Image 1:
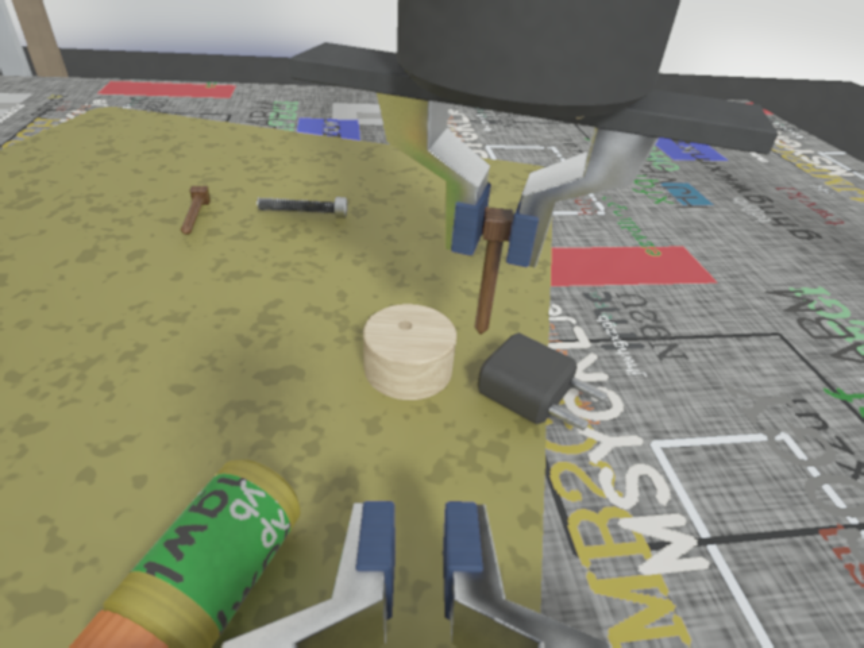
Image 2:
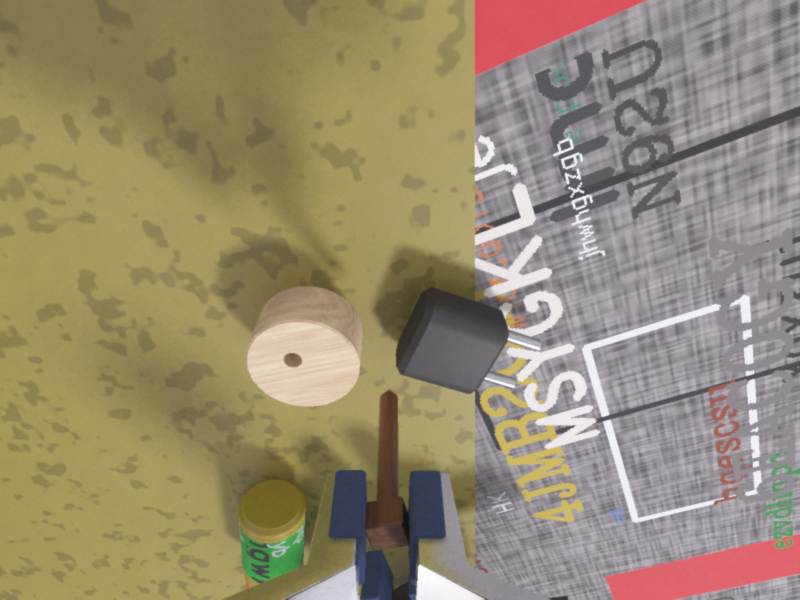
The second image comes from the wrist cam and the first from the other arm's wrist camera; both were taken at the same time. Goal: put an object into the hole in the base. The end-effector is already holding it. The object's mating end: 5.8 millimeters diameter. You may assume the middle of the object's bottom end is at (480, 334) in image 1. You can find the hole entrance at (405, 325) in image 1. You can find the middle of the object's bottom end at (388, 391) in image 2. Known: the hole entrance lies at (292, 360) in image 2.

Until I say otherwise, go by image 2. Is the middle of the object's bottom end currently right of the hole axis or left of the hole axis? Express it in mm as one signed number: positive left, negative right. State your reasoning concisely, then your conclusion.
Tip at (388, 391), hole at (292, 360)
Gap along the axis ≈ 8.9 mm
Pushed straight in, it lands at (389, 372)
Its miss has a component of 97.2 px right
Scale that way ≈ 3.02 px/mm
Offset = 97.2 / 3.02 = 32.2 mm
Answer: -32.2
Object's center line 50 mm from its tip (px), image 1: (499, 216)
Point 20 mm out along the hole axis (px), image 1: (407, 285)
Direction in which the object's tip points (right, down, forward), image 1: [-0.07, 0.78, 0.62]
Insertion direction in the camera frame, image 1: [-0.07, 0.78, 0.62]
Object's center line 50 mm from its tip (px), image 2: (387, 533)
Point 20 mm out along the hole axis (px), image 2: (281, 403)
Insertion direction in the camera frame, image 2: [-0.01, -0.55, 0.84]
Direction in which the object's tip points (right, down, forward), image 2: [-0.01, -0.55, 0.84]
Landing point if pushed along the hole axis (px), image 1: (477, 351)
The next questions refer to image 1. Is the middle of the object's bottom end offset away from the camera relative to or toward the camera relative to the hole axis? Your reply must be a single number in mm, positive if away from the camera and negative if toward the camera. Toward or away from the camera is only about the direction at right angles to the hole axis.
-11.5
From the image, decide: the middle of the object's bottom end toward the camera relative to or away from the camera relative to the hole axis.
Toward
